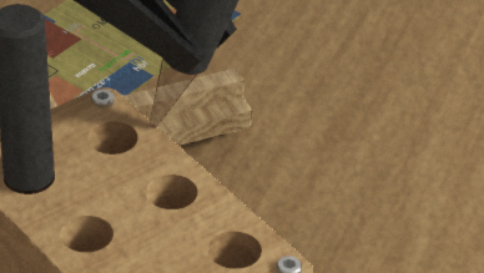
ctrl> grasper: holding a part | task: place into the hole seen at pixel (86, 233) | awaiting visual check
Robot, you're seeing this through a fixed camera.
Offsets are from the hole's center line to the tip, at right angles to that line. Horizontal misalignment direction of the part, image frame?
right
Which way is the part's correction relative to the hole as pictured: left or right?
Left
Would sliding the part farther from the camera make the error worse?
Yes
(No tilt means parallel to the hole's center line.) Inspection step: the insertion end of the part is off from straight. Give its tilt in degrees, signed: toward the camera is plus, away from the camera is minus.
2°
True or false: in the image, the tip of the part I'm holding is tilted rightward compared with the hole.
False
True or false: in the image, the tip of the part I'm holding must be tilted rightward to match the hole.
True
